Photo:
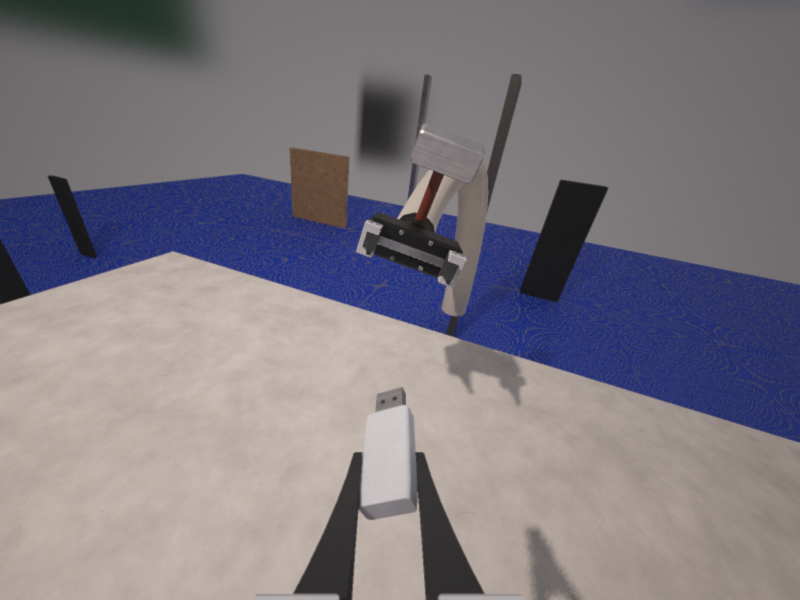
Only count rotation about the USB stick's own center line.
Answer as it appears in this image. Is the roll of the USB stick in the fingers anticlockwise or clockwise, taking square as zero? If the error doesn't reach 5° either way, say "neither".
Anticlockwise
